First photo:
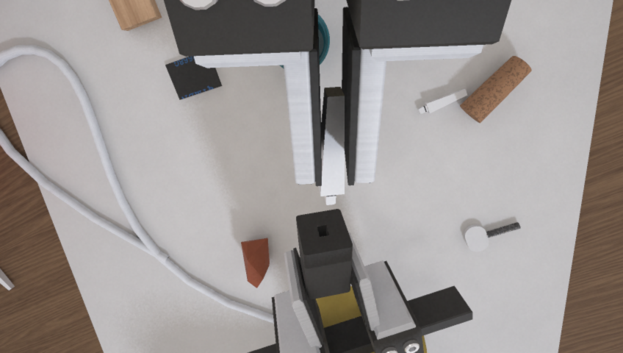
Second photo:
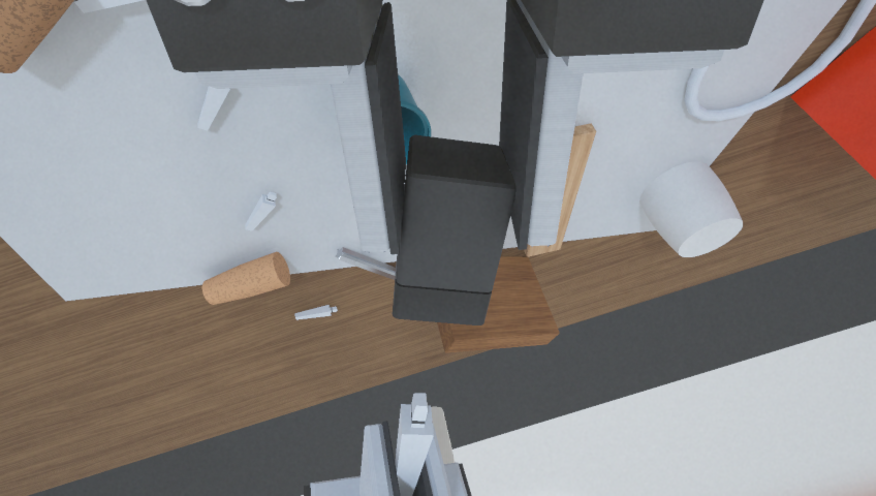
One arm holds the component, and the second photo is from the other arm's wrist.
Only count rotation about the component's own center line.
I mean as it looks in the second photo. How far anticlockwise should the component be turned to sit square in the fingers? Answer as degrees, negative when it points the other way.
9
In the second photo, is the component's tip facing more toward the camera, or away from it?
Toward
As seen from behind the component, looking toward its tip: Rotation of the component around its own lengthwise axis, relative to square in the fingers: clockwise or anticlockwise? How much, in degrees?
Anticlockwise, 9°
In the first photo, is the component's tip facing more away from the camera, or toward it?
Away
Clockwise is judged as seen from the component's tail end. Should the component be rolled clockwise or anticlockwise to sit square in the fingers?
Clockwise
